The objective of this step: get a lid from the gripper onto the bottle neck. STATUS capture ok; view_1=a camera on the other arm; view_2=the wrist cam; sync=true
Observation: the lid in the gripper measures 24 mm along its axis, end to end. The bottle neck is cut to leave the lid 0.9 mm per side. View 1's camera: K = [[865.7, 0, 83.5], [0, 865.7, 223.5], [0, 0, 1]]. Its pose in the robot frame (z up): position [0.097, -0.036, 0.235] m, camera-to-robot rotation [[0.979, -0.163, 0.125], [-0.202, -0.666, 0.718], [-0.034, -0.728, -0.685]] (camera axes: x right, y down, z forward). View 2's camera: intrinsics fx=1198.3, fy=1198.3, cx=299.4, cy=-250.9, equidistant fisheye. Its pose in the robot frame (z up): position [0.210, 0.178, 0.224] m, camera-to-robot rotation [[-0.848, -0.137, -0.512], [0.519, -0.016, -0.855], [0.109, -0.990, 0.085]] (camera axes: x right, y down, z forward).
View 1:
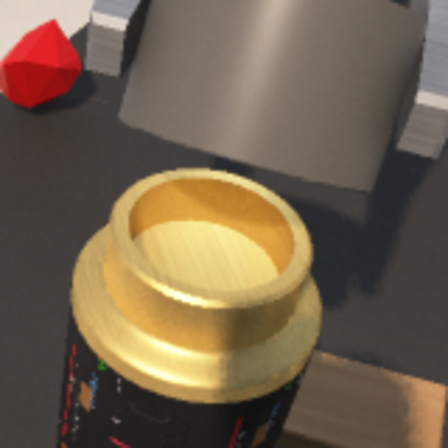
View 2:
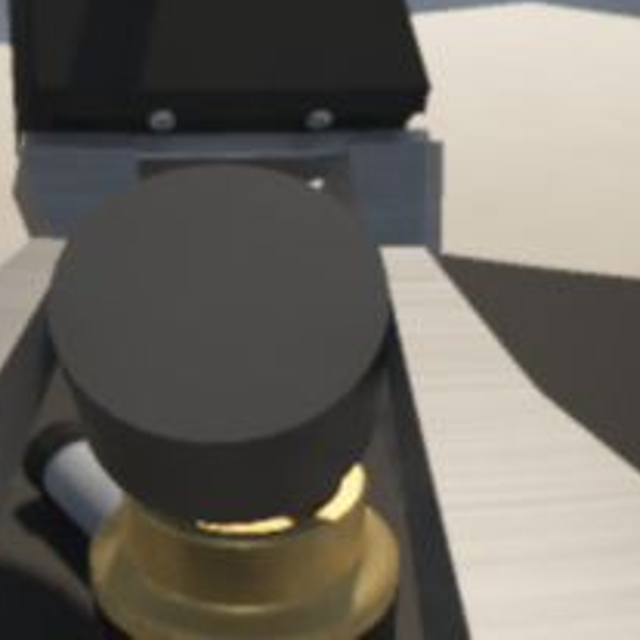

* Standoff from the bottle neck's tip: 14.1 mm
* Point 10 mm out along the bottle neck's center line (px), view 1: (223, 180)
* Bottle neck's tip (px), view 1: (211, 229)
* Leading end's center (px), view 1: (242, 154)
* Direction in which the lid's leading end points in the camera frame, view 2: [0.01, 0.86, 0.51]
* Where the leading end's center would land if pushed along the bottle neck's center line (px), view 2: (229, 482)
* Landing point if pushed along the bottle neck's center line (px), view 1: (224, 225)
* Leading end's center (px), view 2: (229, 393)
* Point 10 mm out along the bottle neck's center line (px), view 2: (243, 413)
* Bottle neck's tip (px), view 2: (243, 475)
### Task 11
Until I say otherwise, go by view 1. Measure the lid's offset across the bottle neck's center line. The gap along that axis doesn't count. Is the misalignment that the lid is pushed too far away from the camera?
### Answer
Yes
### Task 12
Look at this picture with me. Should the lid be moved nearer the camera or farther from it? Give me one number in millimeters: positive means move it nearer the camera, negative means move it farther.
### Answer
+1.8 mm
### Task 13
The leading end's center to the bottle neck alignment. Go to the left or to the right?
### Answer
Left
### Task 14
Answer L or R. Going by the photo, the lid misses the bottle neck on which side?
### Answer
R
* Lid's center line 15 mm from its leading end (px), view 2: (222, 333)
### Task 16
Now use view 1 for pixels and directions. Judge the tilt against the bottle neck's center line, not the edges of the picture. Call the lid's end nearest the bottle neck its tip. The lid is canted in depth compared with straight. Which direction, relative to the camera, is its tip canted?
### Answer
Toward the camera
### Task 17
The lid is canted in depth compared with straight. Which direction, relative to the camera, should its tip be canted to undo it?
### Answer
Away from the camera
